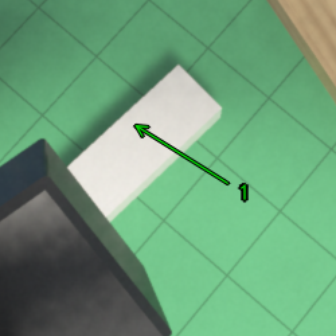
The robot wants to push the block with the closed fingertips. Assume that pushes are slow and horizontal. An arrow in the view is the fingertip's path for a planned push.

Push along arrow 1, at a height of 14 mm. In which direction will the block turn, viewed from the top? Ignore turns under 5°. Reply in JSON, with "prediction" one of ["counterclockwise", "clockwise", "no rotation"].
{"prediction": "counterclockwise"}
